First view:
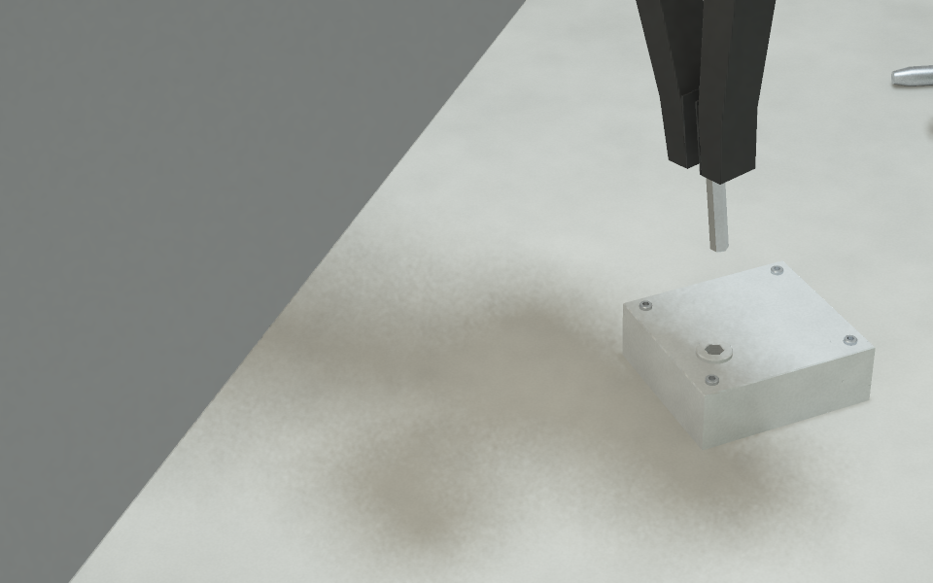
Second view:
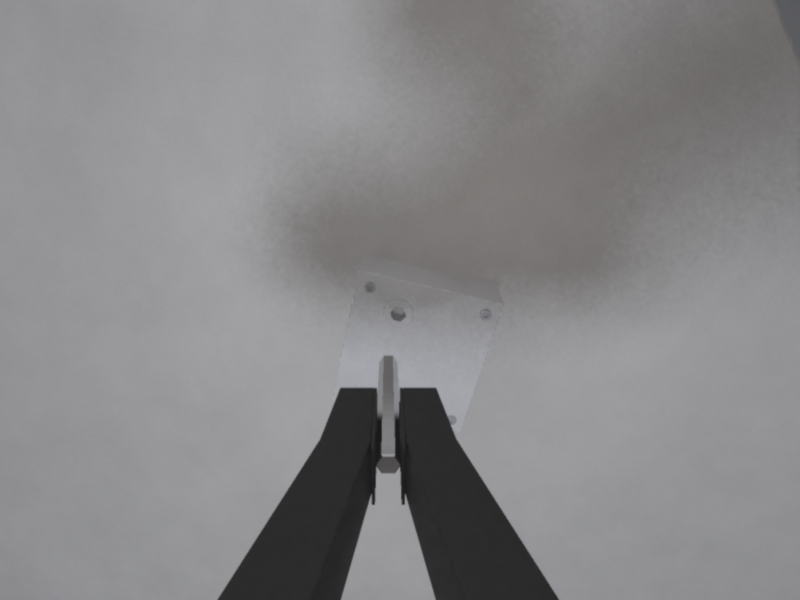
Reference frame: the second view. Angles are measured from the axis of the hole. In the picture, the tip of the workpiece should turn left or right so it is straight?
right
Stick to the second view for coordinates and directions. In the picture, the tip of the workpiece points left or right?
left
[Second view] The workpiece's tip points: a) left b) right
a
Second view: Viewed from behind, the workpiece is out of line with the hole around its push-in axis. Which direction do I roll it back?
Clockwise
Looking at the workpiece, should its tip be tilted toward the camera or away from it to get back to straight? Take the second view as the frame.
toward
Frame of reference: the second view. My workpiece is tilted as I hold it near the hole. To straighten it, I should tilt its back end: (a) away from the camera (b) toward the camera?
a
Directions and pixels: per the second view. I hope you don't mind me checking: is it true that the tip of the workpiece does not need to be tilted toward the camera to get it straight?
No
